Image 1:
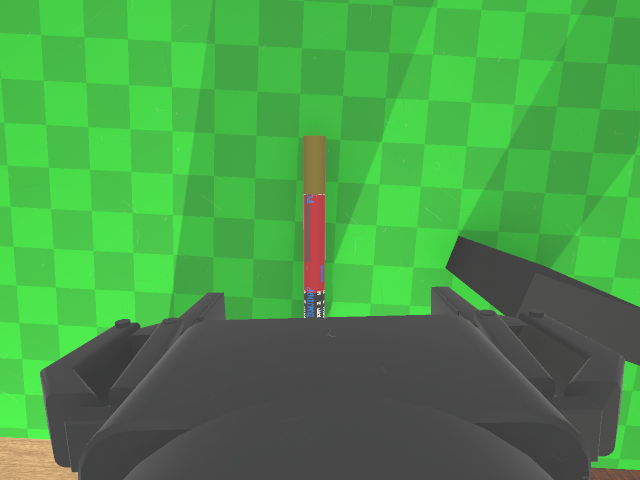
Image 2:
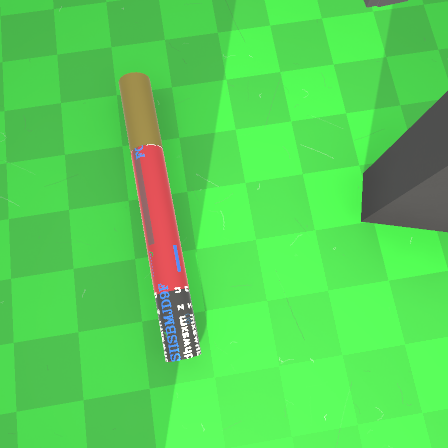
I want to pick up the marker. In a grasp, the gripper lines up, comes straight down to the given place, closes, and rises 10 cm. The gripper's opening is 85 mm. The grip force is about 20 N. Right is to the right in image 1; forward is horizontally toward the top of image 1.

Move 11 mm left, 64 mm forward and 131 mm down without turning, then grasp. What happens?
It's held firmly, and lifts cleanly.

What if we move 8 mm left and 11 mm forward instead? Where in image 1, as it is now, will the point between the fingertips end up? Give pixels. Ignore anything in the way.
(308, 280)

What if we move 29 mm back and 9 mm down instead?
(327, 361)
